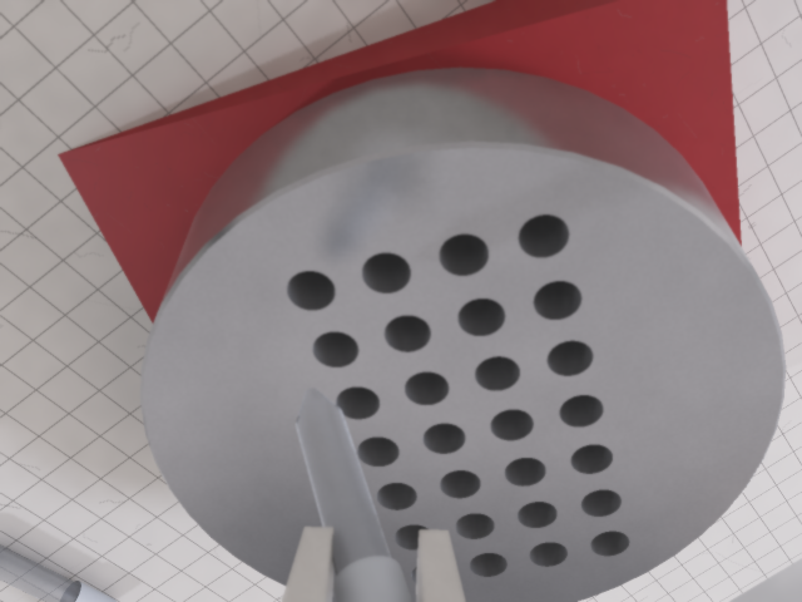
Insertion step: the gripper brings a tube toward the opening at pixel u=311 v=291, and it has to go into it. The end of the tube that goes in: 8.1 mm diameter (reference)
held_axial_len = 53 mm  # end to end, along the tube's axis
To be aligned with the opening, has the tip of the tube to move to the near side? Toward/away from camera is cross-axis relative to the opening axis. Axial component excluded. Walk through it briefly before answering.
Tip at [311, 392], opening at [311, 291]
Gap along the axis ≈ 22.3 mm
Pushed straight in, it lands at [320, 316]
Its miss has a component of 23.6 px to the far side
Scale that way ≈ 4.16 px/mm
Offset = 23.6 / 4.16 = 5.7 mm
=> Yes
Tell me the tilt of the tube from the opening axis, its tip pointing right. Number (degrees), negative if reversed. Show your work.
Tip at [311, 392]
30 mm back along its center line: [351, 525]
If it were straight, that would be at [293, 528]
The difference has a component of 56.9 px right
At about 6.78 px/mm, that's 56.9 / 6.78 = 8.4 mm
Its tail end leans asin(8.4 / 30) = 16° that way, so its tip points left
=> -16
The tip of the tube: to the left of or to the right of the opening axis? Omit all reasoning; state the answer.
Right
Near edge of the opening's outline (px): [313, 271]
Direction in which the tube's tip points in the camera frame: [-0.28, -0.58, 0.77]
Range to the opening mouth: 16.7 cm
